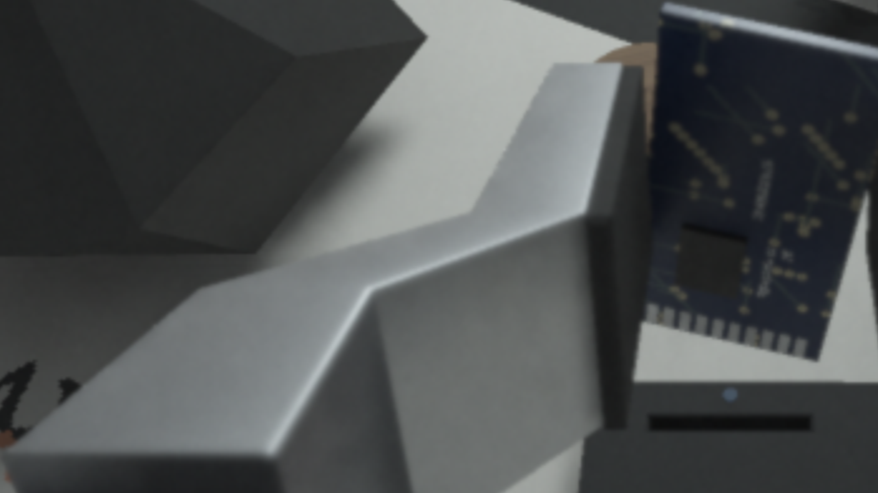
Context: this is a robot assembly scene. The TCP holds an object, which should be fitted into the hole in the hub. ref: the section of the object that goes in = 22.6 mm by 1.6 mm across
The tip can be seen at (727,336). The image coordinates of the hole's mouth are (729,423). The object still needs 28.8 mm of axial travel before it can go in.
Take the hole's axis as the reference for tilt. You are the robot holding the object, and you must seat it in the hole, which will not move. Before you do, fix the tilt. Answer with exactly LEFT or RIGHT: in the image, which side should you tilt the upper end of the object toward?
LEFT

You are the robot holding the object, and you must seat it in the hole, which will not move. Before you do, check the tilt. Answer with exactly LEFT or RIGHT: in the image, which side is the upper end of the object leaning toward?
RIGHT

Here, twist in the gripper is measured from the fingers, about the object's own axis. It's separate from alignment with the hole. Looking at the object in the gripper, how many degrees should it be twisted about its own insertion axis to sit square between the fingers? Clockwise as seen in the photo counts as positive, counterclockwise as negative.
-10.7°

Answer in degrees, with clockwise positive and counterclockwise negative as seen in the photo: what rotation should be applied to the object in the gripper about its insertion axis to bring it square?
-10.7°

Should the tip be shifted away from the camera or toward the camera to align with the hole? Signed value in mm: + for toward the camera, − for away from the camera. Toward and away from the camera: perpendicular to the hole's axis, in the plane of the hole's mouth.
-2.3

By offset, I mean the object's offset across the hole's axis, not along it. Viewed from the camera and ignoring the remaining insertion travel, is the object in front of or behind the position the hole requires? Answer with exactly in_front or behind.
in_front

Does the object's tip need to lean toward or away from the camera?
It needs to lean away from the camera.

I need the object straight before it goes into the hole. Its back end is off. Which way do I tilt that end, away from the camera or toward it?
Toward the camera.

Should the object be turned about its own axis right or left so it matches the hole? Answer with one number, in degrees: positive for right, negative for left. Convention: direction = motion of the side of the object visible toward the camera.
11.2
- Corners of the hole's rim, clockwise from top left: (649,416), (810,416), (811,429), (648,429)
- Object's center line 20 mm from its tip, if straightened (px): (725,243)
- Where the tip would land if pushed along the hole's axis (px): (730,438)
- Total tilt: 8.6 degrees
